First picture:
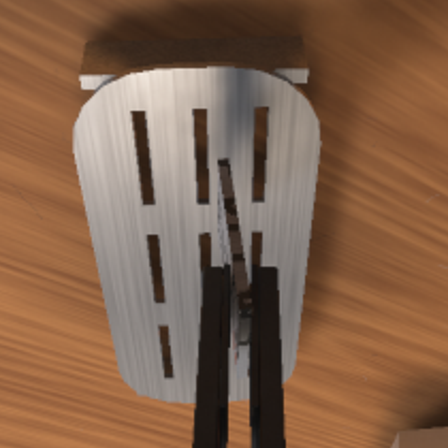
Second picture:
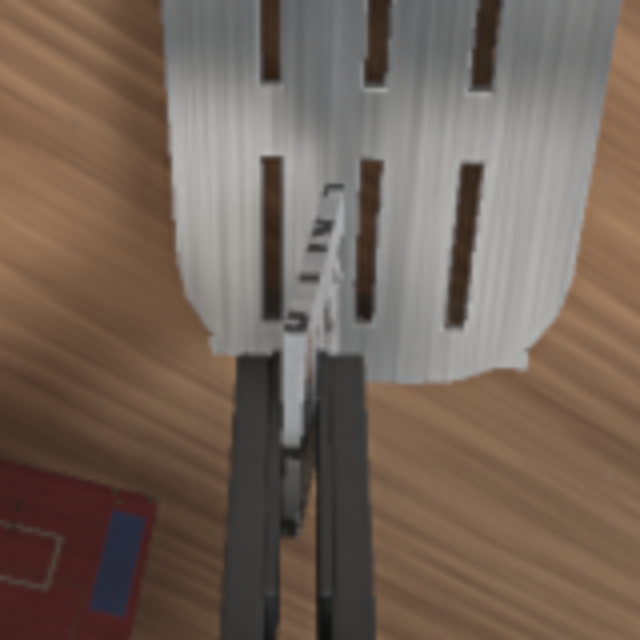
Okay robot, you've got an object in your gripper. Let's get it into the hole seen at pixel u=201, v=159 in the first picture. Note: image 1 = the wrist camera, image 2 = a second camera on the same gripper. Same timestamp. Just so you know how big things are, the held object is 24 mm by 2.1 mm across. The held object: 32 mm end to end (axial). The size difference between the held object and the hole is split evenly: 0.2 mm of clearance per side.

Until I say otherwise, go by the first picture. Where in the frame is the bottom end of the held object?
[222, 200]
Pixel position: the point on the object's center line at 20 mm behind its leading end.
[235, 287]
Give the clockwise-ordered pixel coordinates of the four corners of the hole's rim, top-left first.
[193, 109], [206, 109], [209, 203], [197, 204]
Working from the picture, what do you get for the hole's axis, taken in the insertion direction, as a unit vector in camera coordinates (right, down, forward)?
[-0.02, -0.74, 0.67]
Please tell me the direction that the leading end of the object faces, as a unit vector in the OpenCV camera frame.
[-0.10, -0.81, 0.58]
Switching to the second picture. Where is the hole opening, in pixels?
[366, 247]
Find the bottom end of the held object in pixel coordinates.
[332, 277]
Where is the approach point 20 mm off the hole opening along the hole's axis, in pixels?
[362, 351]
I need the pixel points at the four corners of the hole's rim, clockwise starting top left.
[360, 160], [382, 160], [372, 327], [352, 326]
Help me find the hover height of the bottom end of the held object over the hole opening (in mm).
9.5
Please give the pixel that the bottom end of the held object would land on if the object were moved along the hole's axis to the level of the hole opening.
[335, 231]
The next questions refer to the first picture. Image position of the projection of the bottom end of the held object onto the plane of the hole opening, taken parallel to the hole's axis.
[221, 167]
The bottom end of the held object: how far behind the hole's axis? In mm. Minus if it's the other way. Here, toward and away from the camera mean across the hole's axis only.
+2.3
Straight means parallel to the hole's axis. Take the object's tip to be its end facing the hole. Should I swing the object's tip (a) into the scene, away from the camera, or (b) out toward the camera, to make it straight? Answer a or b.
a
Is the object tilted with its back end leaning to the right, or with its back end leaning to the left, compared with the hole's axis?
right
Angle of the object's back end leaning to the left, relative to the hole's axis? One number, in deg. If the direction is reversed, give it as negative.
-4
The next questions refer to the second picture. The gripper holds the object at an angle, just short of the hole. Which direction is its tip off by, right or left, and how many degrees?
Right, 5 degrees
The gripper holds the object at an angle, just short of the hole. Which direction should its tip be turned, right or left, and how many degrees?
Left, 5 degrees
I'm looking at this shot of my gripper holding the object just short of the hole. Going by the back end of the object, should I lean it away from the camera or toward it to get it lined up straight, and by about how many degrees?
Away from the camera, 7°
